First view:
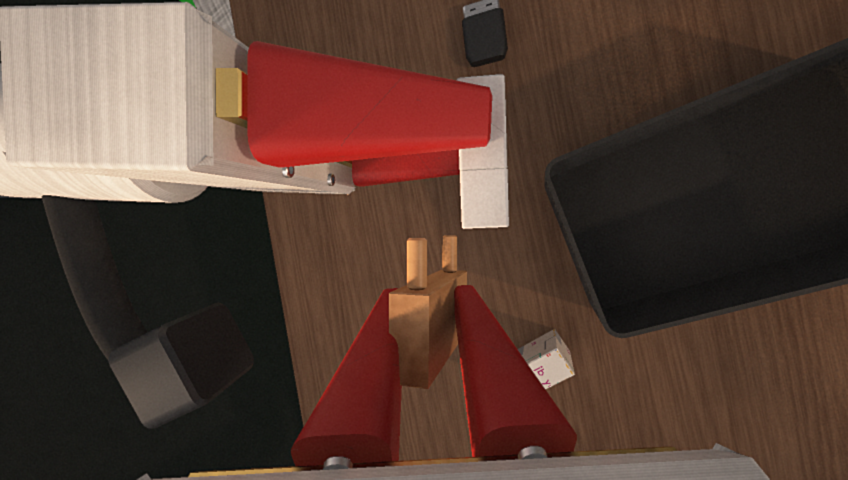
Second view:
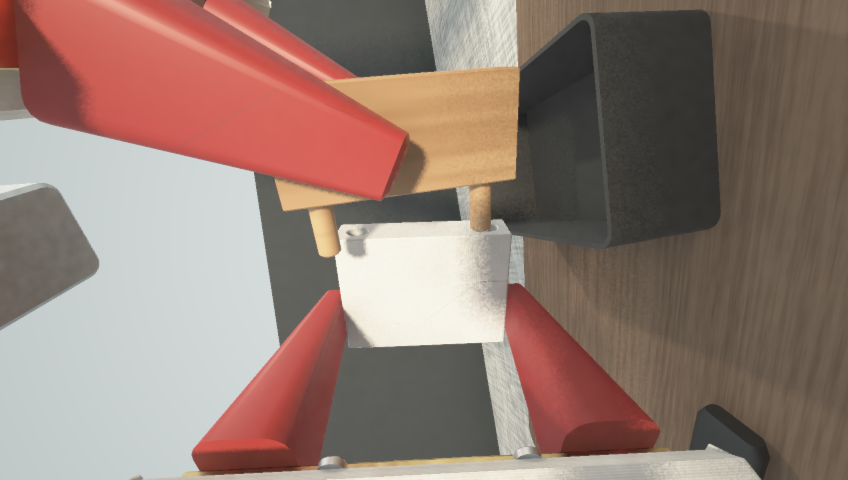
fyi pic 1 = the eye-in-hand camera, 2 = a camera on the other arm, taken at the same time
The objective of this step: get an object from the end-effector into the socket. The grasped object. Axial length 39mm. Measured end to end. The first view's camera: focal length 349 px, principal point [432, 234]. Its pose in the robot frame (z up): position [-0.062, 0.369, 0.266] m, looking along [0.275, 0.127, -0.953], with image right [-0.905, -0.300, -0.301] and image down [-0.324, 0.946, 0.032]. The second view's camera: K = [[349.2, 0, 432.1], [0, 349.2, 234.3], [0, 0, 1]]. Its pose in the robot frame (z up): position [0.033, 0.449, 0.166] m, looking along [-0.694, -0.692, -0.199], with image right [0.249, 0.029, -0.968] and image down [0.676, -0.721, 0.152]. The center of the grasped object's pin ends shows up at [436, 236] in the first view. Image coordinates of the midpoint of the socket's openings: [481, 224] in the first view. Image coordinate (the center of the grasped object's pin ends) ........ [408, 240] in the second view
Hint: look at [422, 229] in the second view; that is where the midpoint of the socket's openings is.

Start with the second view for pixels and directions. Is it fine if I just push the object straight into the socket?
Not yet. Swing the object's rear end 3° right and 2° to the far side, pivoting on its leading end. Twist it 11° clockwise, as seen from its rear end. Shift the object 4.2 mm right and 15.2 mm to the far side. Then guide it straight in.
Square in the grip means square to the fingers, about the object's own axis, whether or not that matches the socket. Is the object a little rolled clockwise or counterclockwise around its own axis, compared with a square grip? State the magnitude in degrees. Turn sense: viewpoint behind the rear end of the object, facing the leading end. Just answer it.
17° counterclockwise
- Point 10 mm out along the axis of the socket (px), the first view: [482, 253]
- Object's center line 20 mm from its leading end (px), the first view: [436, 295]
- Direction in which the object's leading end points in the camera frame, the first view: [0.00, -1.00, -0.02]
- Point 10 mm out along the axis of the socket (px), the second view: [421, 197]
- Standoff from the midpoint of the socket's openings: 3.4 mm
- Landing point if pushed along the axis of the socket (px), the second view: [408, 251]
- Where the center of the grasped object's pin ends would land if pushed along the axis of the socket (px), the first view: [435, 226]
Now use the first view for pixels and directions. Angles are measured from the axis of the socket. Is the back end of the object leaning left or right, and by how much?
Left, 2°
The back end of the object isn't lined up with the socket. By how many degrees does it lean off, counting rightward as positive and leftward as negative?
-2°
